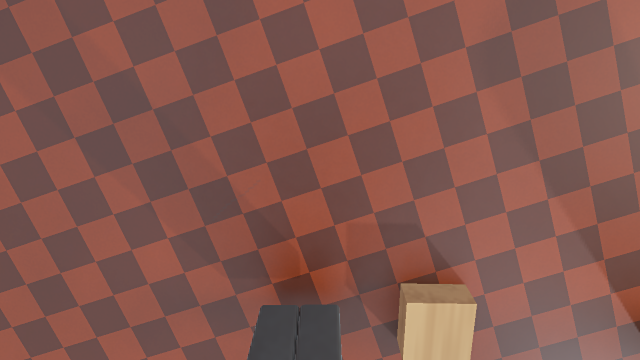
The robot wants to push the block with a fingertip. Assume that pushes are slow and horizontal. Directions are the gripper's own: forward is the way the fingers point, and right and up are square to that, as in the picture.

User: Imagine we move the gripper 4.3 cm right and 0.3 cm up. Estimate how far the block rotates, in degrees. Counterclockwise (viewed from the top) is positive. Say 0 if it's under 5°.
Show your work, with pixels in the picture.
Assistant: The push goes from (300, 317) to (430, 307).
In the picture, it goes mostly right.
The center of mass is at (434, 322). Projected to the push's height, it's at (435, 326).
The push's line passes above the center of mass.
Pushing right, above the center of mass, turns it clockwise.
Answer: -38

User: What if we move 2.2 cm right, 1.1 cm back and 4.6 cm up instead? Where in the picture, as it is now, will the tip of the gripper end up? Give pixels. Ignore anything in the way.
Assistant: (372, 193)
